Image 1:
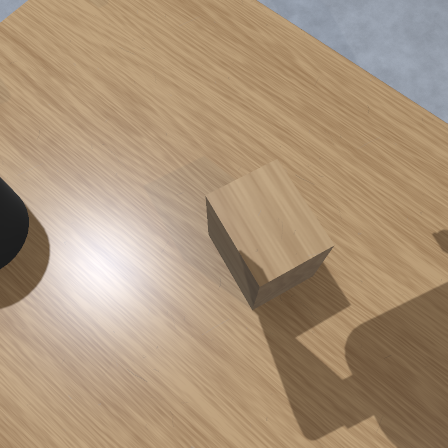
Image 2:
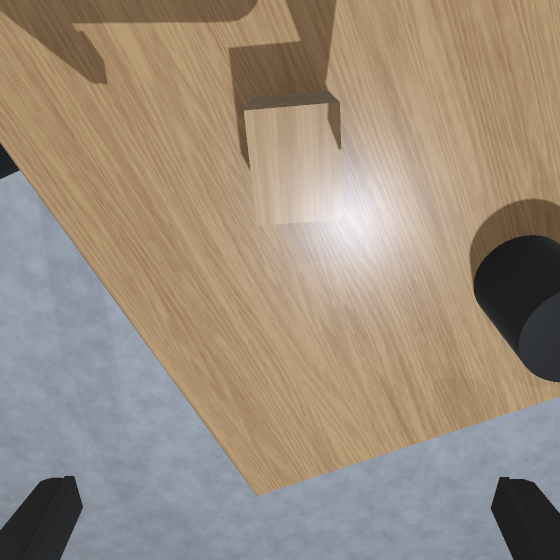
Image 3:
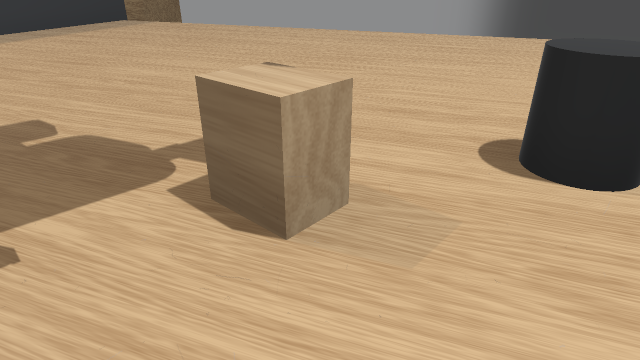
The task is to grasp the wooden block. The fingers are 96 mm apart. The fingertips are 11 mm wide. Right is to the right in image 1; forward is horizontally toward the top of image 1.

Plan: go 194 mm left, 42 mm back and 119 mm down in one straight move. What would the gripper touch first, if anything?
Nothing
